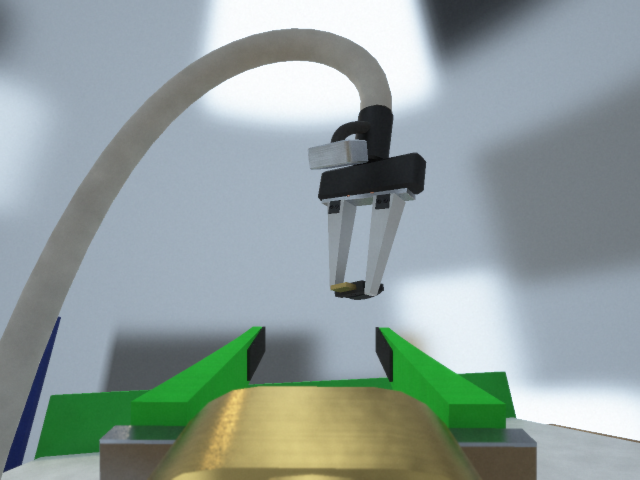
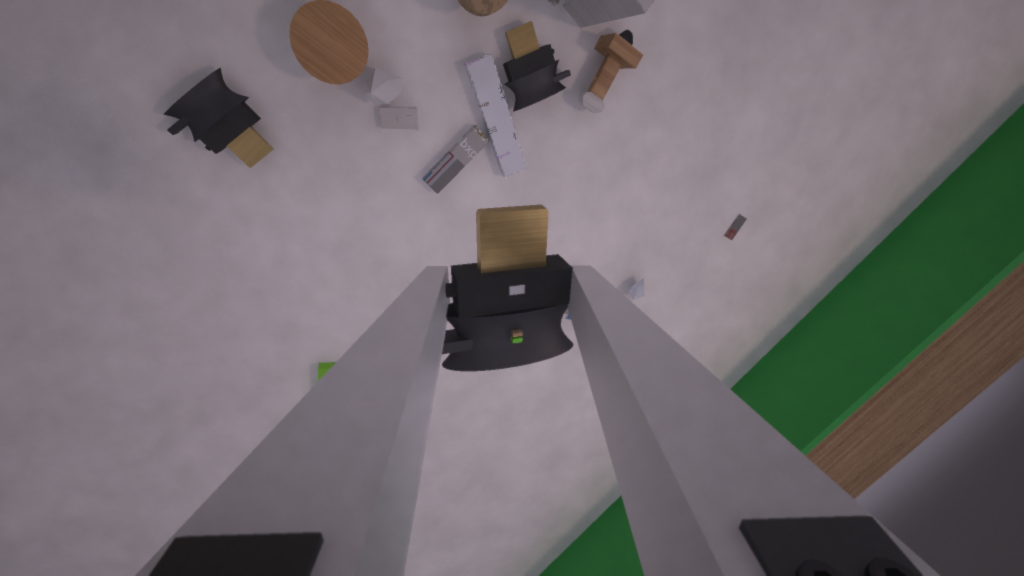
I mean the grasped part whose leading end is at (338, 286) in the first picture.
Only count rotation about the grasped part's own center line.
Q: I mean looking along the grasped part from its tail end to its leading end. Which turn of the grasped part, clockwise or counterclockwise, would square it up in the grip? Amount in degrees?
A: 15 degrees counterclockwise
